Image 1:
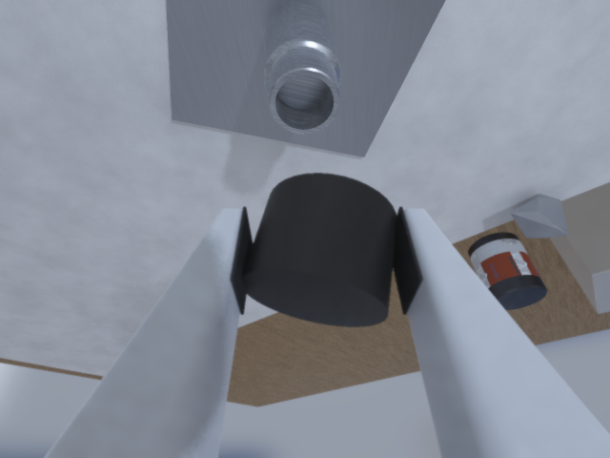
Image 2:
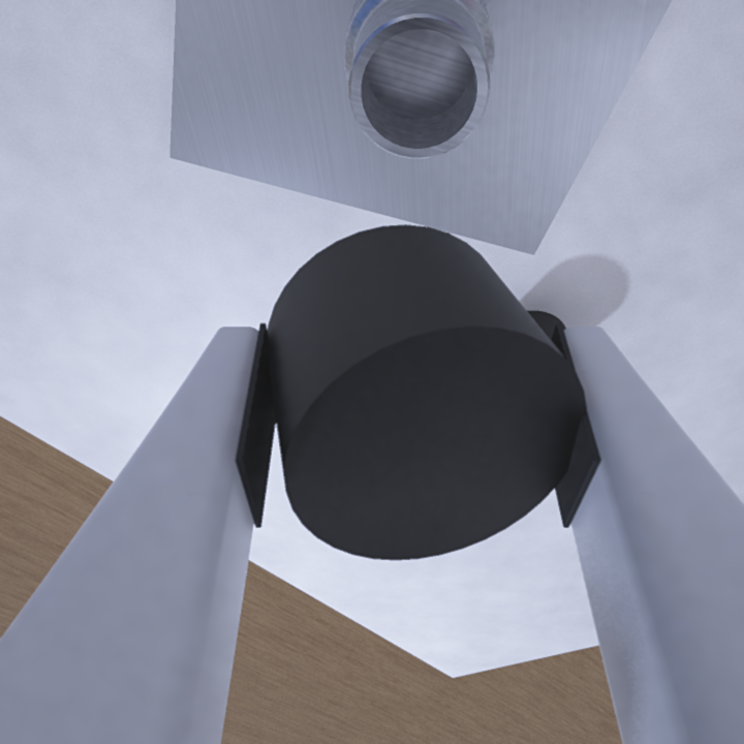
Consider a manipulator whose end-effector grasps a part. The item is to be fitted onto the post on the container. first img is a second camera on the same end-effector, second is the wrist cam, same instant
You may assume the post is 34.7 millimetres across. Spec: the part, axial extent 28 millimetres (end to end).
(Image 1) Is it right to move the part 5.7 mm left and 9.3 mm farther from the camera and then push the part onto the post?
Not yet. Swing the part's back end 16 degrees right and 6 degrees closer to the camera, pivoting on its leading end. Then make that move, and push it straight on.
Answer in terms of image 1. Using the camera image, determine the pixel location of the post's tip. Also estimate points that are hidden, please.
x=304, y=104
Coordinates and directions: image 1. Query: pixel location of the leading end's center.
x=331, y=215
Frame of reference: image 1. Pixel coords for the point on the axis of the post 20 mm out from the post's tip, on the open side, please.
x=306, y=128
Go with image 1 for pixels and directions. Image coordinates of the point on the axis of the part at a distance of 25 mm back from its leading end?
x=314, y=290
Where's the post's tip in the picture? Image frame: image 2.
x=418, y=92
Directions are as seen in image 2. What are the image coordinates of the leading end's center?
x=388, y=338
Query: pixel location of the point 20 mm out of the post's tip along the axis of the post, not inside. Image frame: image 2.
x=419, y=127
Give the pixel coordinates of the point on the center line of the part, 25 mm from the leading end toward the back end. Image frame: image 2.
x=433, y=441
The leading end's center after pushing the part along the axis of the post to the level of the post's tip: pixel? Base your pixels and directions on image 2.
x=398, y=131
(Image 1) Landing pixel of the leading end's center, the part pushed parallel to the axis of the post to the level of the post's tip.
x=314, y=84
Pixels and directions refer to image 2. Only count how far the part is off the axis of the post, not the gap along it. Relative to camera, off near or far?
Far
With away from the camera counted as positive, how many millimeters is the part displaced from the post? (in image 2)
9.8 mm
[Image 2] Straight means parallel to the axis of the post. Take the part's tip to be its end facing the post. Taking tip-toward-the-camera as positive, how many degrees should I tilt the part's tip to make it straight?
8 degrees
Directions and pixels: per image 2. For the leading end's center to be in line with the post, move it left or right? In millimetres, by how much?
right, 4.7 mm
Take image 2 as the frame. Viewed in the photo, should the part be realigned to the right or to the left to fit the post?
Right
